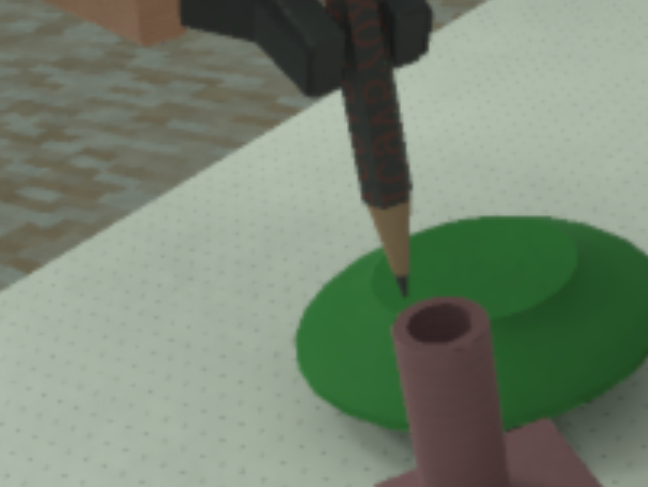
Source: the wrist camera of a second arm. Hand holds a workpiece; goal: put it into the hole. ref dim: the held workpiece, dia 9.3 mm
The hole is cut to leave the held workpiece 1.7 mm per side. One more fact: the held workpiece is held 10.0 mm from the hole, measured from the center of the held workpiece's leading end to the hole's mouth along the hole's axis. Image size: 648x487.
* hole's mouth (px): (440, 323)
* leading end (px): (405, 296)
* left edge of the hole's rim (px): (406, 329)
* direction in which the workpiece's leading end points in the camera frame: [0.10, 0.82, 0.56]
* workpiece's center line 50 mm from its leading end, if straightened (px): (360, 40)
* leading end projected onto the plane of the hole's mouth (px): (412, 339)

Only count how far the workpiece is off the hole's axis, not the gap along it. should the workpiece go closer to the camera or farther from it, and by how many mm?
farther from the camera, 3.6 mm

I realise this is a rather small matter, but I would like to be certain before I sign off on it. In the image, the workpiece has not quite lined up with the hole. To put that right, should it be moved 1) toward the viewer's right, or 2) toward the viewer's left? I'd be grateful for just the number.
1
